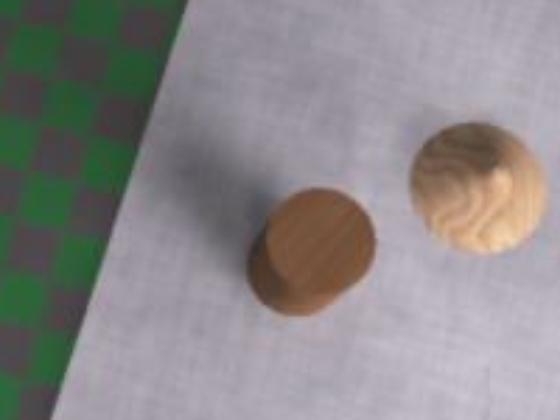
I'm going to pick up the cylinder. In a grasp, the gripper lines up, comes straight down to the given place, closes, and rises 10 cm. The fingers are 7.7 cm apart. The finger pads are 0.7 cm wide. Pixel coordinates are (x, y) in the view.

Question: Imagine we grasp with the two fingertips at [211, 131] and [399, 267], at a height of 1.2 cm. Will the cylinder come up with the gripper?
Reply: No.
